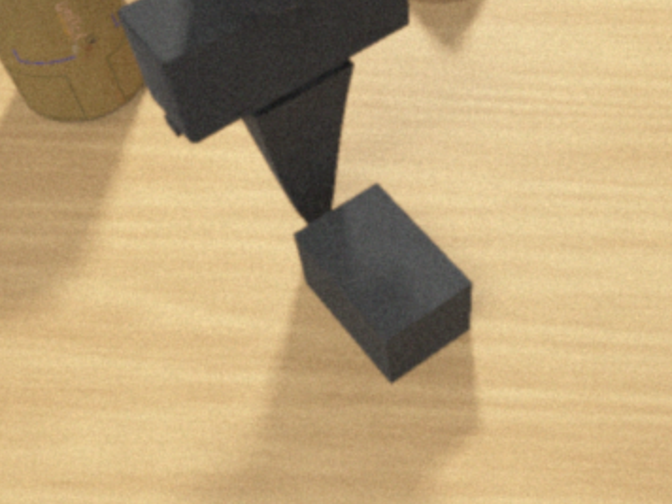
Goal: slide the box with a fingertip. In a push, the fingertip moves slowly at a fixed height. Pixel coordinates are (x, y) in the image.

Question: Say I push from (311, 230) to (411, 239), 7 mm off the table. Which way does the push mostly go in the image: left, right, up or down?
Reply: right

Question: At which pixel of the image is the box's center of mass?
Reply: (384, 282)

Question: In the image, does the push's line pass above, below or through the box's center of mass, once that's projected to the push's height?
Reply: Above it

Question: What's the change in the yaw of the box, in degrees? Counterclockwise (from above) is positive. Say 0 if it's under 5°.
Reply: -26
